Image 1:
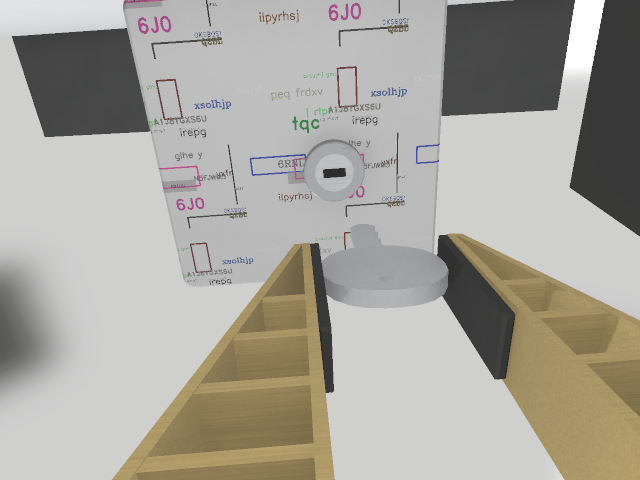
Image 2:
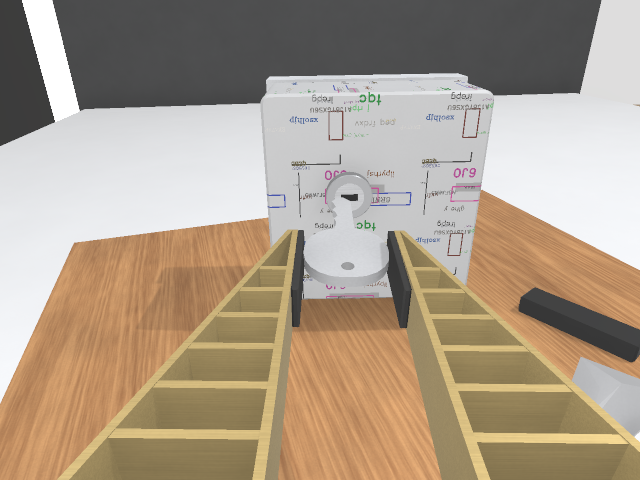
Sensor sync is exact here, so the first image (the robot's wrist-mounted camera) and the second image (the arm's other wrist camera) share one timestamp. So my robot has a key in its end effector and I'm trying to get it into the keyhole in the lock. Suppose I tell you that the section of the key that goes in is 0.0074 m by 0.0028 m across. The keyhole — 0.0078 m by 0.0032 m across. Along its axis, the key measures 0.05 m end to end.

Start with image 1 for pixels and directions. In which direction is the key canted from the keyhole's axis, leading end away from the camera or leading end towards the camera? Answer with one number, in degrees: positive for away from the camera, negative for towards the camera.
8
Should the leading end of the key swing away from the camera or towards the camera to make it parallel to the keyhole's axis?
towards
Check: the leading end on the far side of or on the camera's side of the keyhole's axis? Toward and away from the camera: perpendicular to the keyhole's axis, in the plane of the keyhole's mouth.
far side
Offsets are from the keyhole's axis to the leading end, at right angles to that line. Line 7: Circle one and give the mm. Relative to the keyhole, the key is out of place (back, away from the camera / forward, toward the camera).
Back, away from the camera, 10.2 mm
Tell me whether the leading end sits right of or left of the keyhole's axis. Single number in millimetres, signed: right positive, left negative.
3.4
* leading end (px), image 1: (361, 228)
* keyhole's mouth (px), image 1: (334, 172)
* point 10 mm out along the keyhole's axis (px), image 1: (336, 181)
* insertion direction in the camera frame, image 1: [-0.04, -0.42, 0.91]
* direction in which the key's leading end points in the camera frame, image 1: [-0.03, -0.29, 0.96]
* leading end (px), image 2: (340, 200)
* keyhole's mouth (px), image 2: (349, 197)
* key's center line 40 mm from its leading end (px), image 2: (346, 262)
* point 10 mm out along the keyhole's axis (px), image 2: (351, 205)
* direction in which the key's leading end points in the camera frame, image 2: [-0.01, -0.56, 0.83]
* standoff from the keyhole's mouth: 28.1 mm
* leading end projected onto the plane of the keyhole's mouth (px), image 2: (336, 178)
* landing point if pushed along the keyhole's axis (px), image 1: (351, 196)
